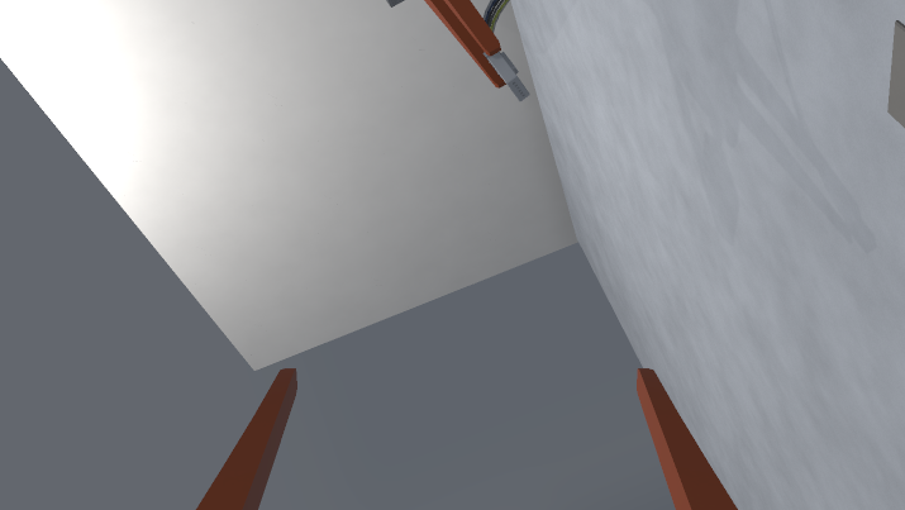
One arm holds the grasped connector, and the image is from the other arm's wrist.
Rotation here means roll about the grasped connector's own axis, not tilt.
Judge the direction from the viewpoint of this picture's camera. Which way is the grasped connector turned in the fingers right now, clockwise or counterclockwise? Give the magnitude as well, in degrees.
13° counterclockwise

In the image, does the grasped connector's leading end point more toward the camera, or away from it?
toward
